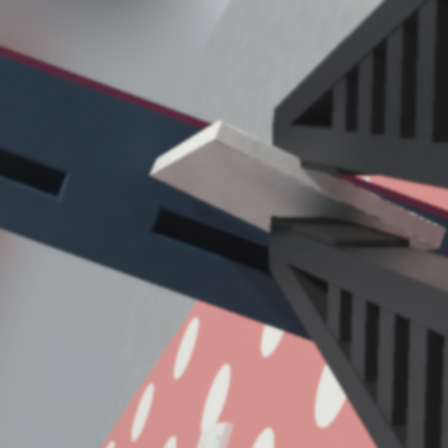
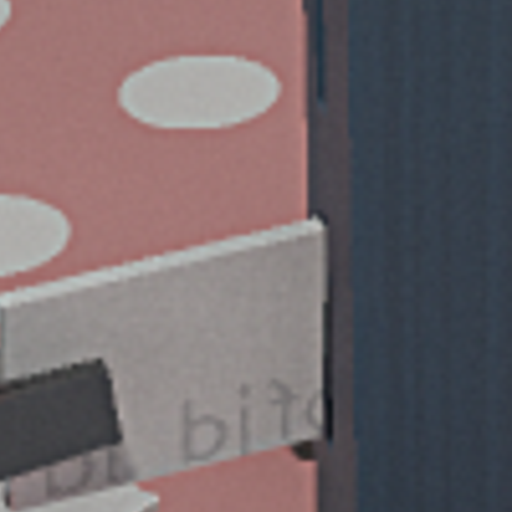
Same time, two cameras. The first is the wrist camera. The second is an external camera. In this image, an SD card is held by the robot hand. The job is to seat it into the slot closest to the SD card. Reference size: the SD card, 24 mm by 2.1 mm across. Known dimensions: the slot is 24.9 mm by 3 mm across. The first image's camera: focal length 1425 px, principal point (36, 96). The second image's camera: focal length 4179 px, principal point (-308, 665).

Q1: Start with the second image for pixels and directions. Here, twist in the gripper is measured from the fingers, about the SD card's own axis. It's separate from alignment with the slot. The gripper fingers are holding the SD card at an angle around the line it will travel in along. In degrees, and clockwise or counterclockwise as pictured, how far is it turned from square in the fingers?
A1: 24.5 degrees, clockwise
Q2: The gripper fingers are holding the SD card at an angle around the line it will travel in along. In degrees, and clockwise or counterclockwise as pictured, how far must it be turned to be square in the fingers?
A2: 24.5 degrees, counterclockwise
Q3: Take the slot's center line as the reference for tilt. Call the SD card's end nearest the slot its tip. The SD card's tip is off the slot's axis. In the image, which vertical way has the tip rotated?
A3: Up
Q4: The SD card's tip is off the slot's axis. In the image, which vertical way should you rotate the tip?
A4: Down
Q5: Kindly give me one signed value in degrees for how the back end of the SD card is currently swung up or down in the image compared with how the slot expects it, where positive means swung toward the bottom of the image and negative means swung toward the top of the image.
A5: +5.7°
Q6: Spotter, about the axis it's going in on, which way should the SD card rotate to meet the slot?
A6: Counterclockwise
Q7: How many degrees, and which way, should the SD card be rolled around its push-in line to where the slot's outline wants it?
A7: 5.5° counterclockwise.
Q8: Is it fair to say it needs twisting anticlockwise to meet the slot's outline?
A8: Yes
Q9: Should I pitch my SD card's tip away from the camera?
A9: No.
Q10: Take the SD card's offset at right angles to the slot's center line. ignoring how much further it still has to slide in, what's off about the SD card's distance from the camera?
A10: it's too close
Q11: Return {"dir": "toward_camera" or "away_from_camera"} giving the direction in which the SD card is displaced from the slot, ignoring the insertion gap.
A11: {"dir": "toward_camera"}
